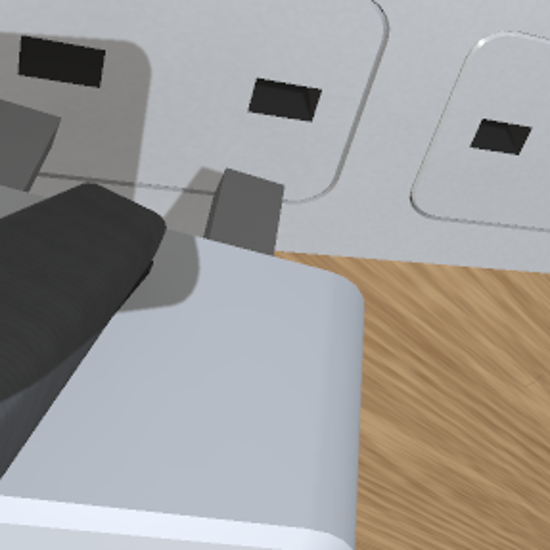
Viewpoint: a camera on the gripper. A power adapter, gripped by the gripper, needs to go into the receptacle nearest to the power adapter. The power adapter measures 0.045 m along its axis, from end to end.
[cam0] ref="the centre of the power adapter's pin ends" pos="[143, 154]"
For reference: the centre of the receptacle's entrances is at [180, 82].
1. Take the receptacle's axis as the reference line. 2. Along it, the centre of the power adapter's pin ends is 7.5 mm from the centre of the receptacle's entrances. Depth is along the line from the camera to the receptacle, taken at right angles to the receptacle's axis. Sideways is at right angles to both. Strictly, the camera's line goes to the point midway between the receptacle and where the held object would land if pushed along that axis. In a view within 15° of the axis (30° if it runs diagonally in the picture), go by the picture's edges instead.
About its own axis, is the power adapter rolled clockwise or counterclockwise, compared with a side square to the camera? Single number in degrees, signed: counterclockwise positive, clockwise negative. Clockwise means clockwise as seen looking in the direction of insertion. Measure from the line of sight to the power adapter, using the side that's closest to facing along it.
-1

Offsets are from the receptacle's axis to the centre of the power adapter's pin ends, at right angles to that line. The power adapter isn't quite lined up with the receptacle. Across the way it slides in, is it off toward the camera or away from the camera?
away

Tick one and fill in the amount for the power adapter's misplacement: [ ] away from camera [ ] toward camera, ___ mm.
Away from camera, 4.5 mm

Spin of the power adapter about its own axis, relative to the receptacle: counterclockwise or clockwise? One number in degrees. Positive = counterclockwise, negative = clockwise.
-7

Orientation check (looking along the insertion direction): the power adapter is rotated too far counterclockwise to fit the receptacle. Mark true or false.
False

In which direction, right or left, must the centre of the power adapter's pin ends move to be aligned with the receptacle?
Right

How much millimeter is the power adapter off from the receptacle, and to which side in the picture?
2.8 mm to the left

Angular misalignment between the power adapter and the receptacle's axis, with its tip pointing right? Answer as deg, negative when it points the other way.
8

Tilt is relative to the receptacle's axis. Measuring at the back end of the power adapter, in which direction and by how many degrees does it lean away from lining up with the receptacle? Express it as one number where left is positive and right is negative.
+8°

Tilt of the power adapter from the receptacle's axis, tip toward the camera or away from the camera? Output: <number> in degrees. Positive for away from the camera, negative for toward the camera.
0

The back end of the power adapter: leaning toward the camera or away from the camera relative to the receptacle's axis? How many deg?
0°
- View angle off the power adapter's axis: 41°
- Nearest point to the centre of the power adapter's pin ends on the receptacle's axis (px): [176, 124]
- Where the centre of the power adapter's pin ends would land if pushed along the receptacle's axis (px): [148, 111]
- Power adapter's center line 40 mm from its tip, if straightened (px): [98, 510]
